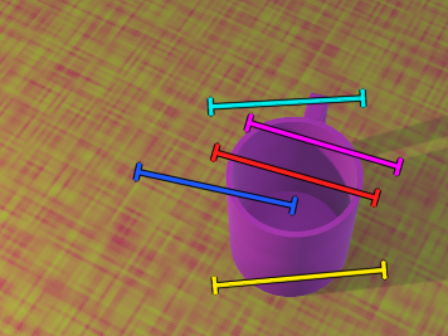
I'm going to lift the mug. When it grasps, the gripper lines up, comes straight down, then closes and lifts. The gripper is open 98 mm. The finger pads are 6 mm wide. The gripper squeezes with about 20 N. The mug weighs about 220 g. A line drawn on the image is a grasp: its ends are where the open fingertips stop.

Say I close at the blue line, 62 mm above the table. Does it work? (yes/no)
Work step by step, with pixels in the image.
Open fingertips: [137, 171] and [293, 205]
Way in: clear.
The fingers overlap it by 30 mm from their tips.
Width at the pads: 3 mm
Once gripped, the pads press on it head-on.
Weight: about 220 g
Center of mass: [293, 206], 39 mm horizontally from the middle of where it's gripped
The pads can hold that.
Answer: yes
